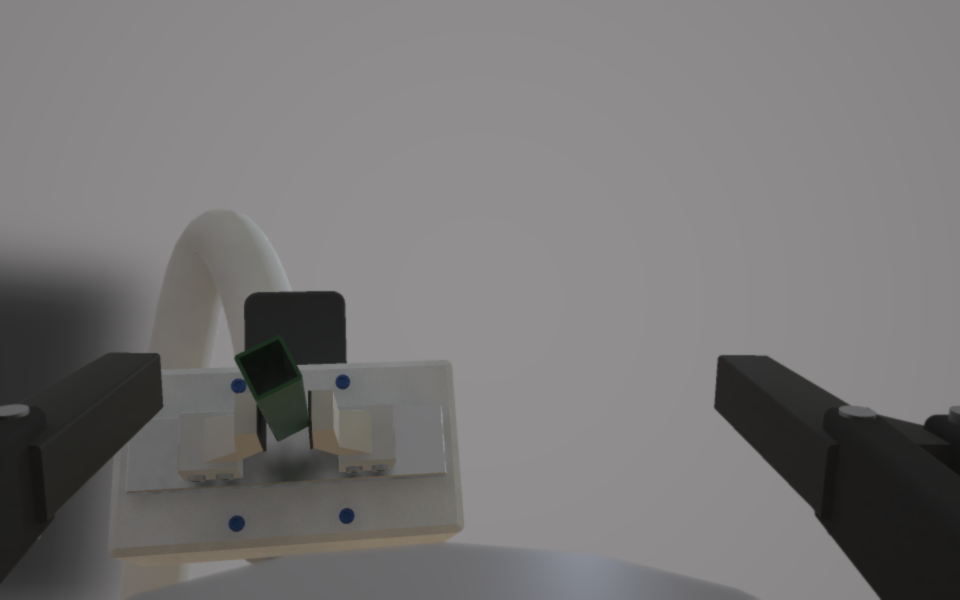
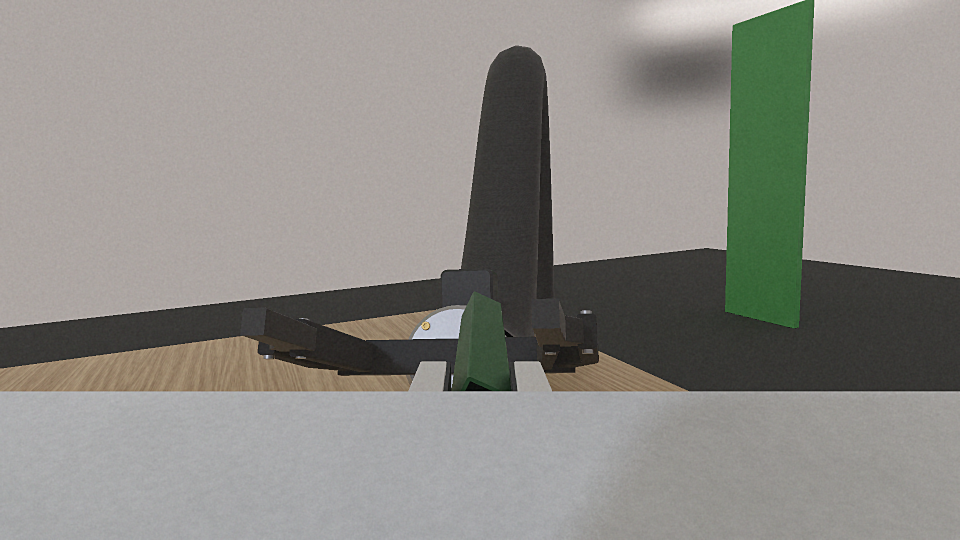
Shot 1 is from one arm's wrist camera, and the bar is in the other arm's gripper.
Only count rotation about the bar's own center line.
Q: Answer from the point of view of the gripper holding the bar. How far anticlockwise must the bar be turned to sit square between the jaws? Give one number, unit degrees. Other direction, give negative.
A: 25
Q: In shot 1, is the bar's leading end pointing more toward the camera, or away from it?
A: Toward
